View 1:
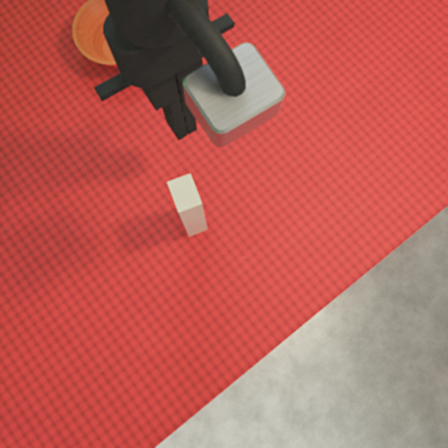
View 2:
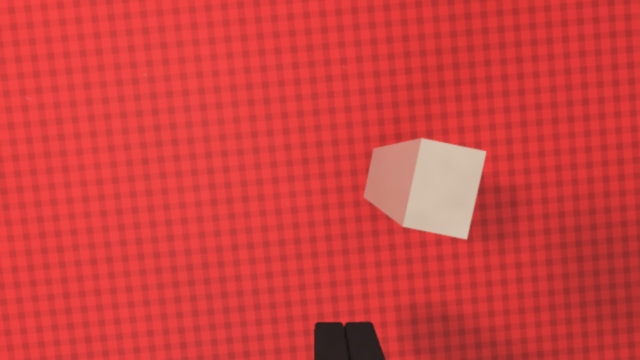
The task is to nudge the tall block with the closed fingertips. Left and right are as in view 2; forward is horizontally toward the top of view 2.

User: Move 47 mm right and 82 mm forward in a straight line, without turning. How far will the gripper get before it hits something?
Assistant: About 39 mm
